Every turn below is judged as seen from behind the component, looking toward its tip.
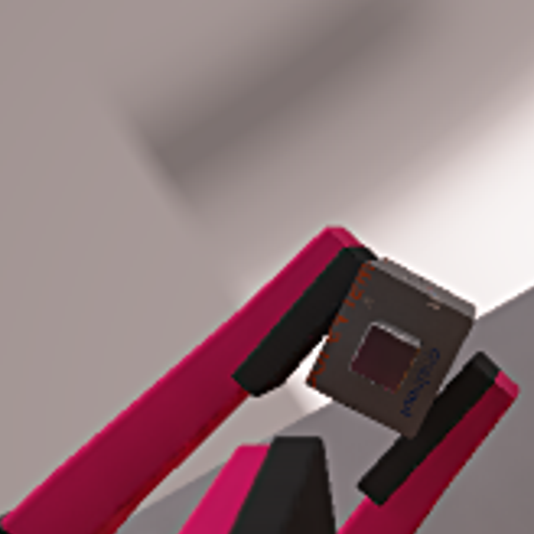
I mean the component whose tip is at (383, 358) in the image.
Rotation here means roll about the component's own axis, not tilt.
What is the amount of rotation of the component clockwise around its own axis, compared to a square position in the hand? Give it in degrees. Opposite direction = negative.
+14
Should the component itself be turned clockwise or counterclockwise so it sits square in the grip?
counterclockwise
